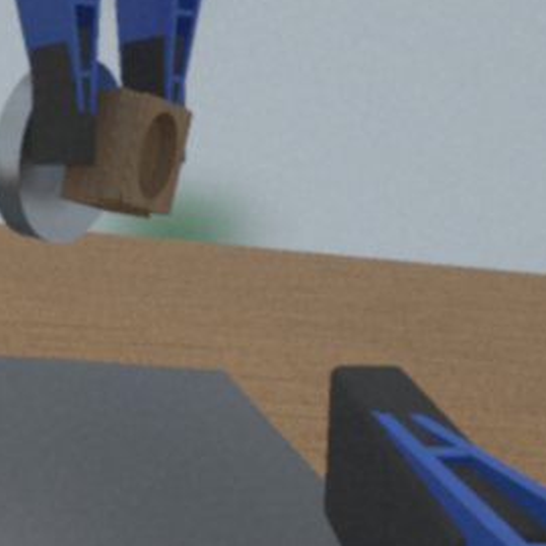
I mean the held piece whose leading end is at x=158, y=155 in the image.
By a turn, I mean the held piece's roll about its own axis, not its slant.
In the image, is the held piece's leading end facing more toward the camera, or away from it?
Toward

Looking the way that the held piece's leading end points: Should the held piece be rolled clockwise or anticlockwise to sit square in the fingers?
Clockwise

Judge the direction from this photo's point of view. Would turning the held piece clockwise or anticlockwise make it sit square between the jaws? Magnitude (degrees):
Anticlockwise, 15°
